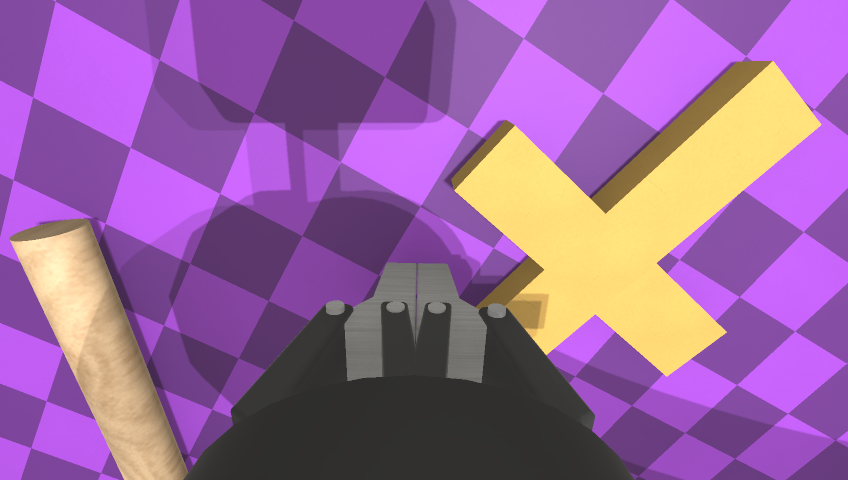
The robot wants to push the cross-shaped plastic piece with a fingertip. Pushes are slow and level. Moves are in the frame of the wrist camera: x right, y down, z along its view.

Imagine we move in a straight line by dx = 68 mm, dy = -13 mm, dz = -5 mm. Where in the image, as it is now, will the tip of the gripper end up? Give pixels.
(631, 247)

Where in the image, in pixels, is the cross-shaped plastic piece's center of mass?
(592, 257)

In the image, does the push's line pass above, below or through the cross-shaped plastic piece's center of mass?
Through it

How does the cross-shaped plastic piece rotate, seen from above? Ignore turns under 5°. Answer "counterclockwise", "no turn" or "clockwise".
no turn

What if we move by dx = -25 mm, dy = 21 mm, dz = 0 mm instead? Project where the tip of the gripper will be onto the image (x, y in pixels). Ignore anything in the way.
(341, 350)

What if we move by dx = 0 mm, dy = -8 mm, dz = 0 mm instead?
(416, 262)

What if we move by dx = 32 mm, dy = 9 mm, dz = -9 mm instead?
(519, 320)
